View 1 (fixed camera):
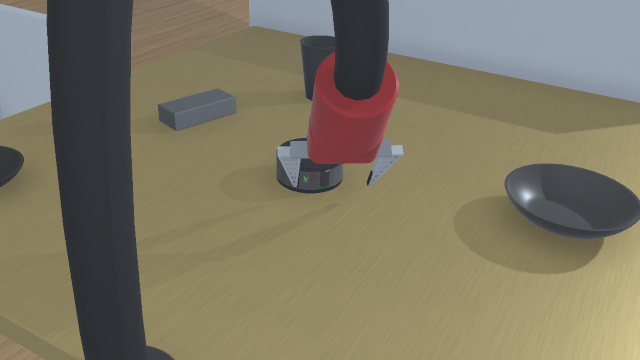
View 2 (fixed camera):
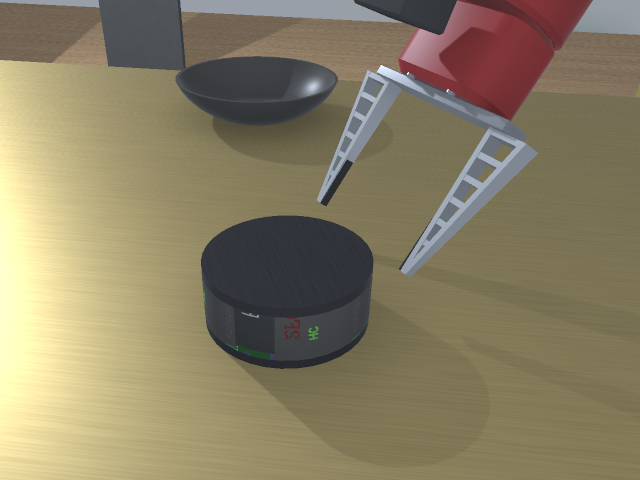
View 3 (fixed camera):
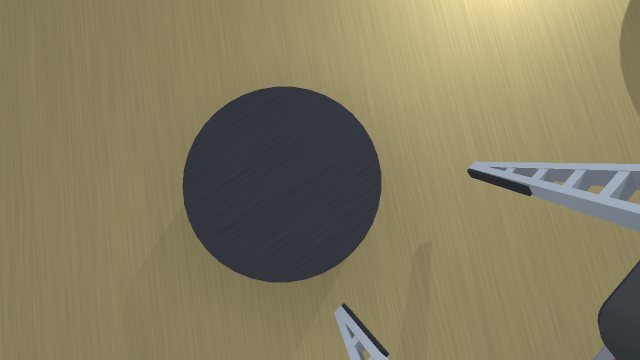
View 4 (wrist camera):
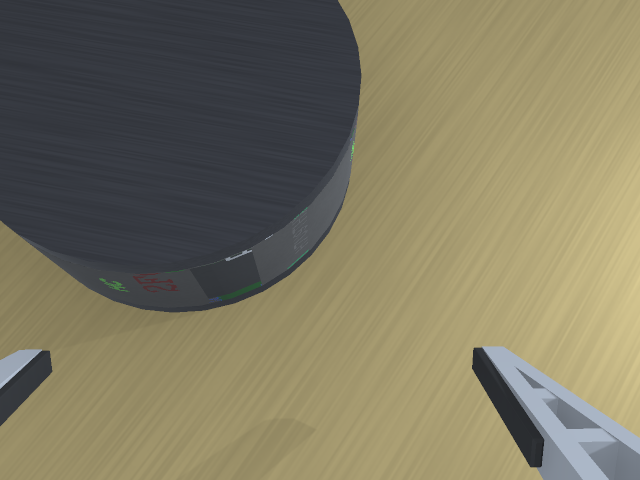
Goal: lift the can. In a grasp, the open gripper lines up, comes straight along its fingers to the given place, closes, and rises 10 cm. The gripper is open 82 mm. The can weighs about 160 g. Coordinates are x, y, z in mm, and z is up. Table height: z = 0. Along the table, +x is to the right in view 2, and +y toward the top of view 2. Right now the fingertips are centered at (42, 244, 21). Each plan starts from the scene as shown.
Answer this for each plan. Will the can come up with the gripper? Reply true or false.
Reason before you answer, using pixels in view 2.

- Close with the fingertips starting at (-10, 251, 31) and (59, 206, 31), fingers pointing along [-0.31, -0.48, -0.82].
Open fingertips: (270, 210) and (397, 254)
Their height above the table: 31 mm
Way in: clear.
The fingers overlap it by 5 mm from their tips.
They only catch its edge, so the first finger pushes it aside.
Answer: false

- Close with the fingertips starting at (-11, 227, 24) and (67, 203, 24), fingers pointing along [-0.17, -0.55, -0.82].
Open fingertips: (264, 242) and (412, 270)
Their height above the table: 24 mm
Way in: a finger hits the can at (268, 217).
Answer: false
